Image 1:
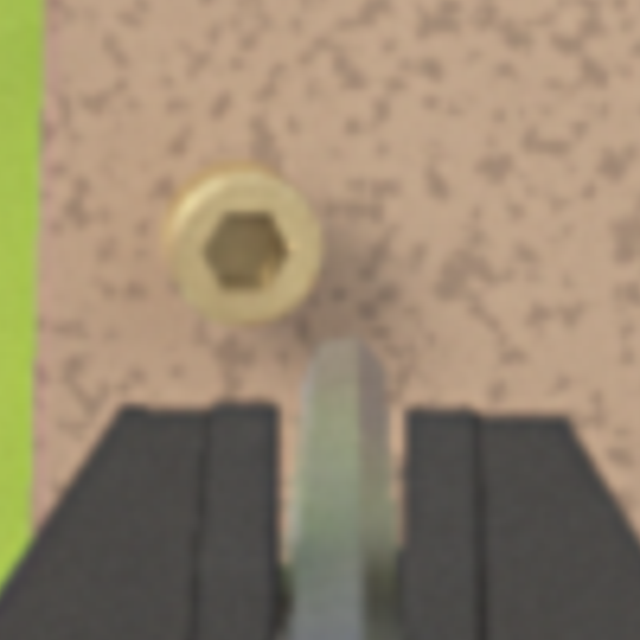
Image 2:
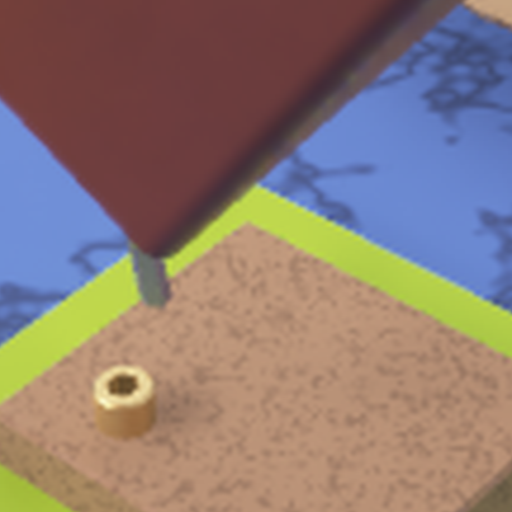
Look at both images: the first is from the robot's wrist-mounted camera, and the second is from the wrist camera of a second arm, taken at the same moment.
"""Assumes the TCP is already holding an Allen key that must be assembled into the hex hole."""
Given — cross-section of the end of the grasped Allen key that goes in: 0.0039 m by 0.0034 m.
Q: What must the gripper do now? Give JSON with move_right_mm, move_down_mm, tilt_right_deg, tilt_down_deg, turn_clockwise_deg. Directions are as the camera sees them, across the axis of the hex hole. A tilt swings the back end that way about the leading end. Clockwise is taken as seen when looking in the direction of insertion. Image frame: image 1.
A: {"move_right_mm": -3.3, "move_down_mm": -3.7, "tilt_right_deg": 7, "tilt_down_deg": 2, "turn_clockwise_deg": 12}
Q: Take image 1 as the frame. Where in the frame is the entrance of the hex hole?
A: (246, 251)
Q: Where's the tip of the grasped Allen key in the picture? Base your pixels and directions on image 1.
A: (344, 375)
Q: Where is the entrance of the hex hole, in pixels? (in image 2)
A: (123, 385)
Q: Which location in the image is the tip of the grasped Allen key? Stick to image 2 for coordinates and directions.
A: (156, 299)
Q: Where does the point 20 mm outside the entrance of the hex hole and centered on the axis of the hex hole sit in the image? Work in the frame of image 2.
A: (111, 261)
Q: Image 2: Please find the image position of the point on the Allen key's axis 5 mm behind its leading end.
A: (149, 269)
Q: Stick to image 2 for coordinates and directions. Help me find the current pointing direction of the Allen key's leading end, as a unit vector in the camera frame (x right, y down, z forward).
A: [0.16, 0.67, 0.72]
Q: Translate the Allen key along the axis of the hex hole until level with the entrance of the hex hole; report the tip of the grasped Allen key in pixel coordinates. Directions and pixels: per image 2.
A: (163, 383)
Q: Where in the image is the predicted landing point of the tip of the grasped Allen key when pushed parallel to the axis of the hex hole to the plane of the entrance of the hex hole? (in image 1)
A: (311, 323)
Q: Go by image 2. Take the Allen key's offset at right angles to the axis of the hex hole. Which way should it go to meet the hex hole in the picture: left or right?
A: Left
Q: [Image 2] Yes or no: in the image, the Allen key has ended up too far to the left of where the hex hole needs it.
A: No
